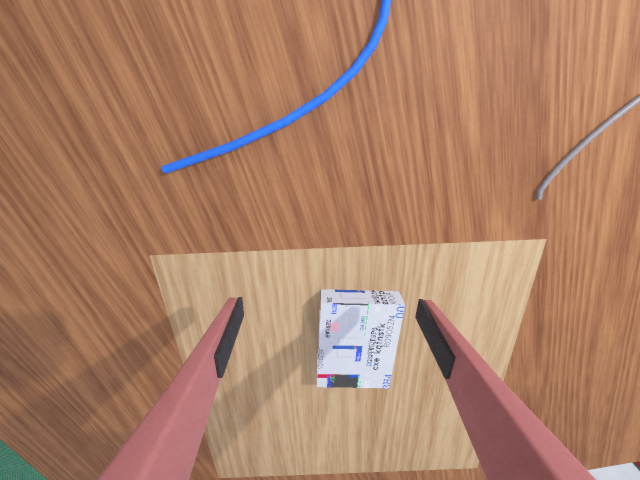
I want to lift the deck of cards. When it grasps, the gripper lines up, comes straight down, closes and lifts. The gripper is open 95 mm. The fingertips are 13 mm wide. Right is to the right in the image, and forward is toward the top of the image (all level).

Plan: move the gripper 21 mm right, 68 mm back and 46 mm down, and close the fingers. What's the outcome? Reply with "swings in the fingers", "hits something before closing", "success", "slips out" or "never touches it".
success
